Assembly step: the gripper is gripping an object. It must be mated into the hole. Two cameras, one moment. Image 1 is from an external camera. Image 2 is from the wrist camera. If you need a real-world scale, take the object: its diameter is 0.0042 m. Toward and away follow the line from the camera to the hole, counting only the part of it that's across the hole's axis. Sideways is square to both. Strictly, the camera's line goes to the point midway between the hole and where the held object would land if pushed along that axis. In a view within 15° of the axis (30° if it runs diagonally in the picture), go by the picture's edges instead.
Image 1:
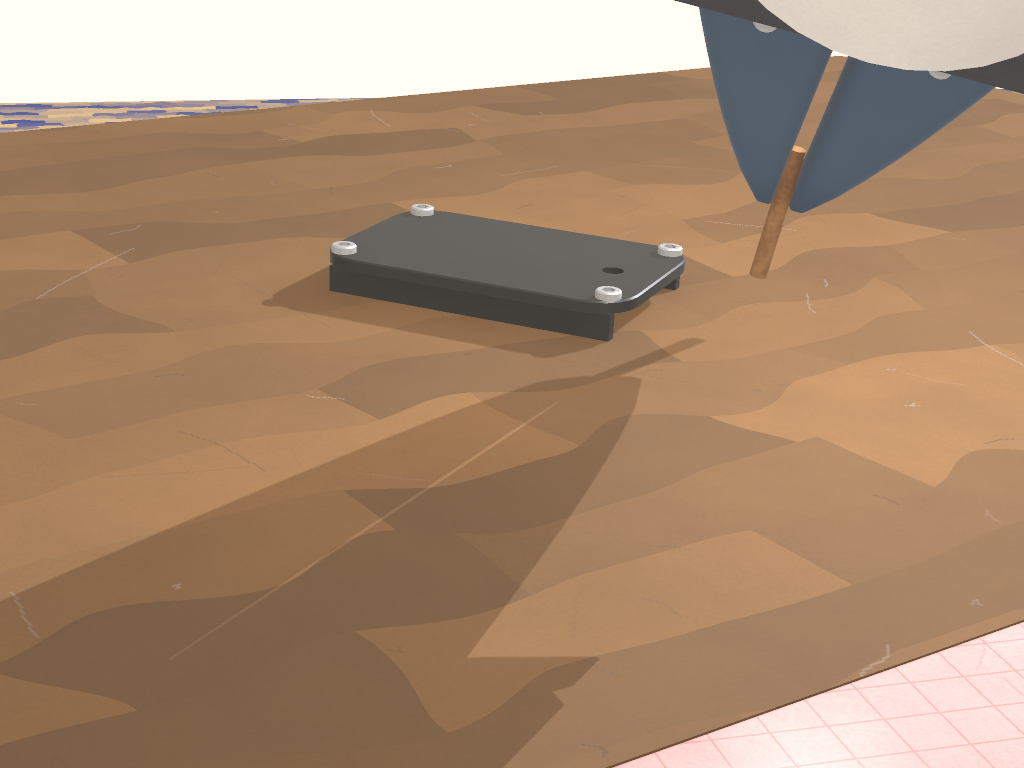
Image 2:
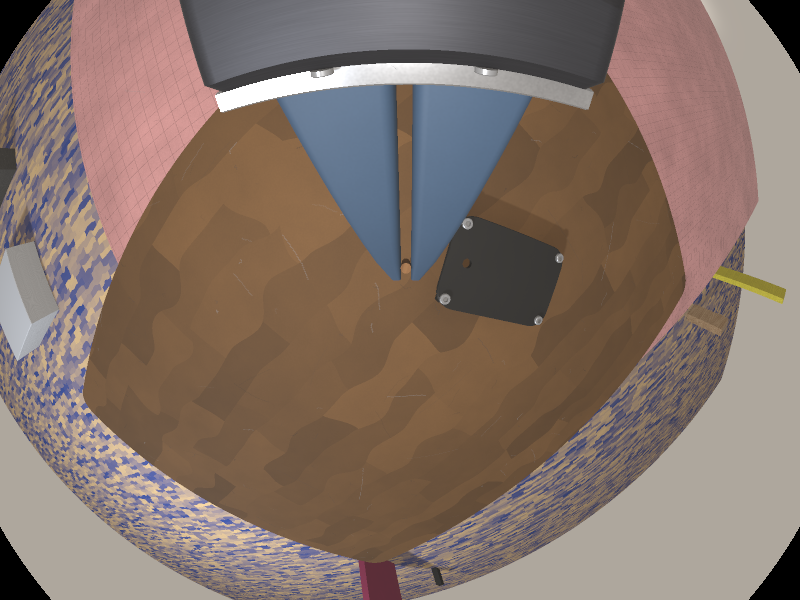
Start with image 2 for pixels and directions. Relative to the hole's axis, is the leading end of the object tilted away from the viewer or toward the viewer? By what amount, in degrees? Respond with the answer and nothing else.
Away, 13°

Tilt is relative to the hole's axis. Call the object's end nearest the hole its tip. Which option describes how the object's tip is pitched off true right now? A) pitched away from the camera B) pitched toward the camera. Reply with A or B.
A

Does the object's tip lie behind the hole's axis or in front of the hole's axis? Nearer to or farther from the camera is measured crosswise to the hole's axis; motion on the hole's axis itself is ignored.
In front
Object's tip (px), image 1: (757, 275)
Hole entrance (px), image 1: (612, 270)
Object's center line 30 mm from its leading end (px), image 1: (793, 159)
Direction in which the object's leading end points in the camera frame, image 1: [-0.22, 0.87, 0.45]
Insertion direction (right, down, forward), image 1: [-0.05, 0.94, 0.34]
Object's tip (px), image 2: (405, 262)
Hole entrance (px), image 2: (467, 263)
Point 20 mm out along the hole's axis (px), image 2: (483, 271)
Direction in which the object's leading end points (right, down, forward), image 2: [0.02, -0.20, 0.98]
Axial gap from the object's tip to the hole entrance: 2.5 mm
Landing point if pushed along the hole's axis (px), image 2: (405, 261)
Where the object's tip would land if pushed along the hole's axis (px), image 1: (756, 285)
